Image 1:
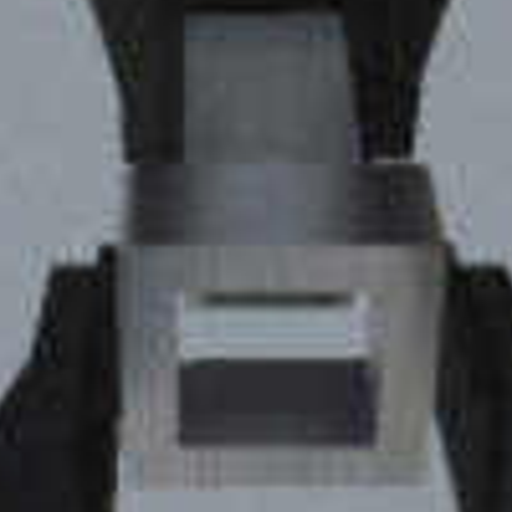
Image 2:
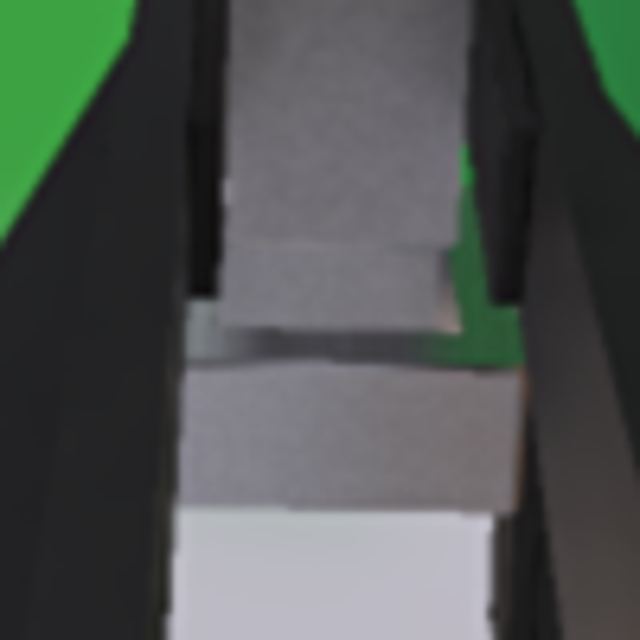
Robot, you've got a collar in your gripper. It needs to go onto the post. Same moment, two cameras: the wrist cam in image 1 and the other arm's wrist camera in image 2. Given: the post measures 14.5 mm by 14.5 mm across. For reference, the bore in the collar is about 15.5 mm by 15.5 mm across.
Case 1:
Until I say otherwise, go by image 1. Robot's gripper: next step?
It's lined up and straight, so push it straight on.

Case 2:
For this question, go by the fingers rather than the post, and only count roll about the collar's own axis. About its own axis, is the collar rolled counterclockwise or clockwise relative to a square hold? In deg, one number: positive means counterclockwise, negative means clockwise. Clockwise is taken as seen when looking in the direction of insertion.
0.0

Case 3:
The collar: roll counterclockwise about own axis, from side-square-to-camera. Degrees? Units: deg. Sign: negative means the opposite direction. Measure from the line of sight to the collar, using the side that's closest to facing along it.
-4.0
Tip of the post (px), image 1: (271, 251)
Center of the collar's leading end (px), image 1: (273, 285)
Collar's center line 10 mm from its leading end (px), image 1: (278, 366)
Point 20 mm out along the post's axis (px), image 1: (281, 414)
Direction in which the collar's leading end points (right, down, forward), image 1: [-0.01, -0.59, 0.81]
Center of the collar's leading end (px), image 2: (334, 265)
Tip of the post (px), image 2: (336, 205)
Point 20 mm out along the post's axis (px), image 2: (326, 460)
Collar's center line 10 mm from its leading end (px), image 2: (329, 393)
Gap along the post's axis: 5 mm
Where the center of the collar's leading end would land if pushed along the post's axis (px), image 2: (336, 205)
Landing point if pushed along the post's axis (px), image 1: (271, 251)

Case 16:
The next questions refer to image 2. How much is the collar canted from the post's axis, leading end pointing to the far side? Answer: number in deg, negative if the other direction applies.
0.0
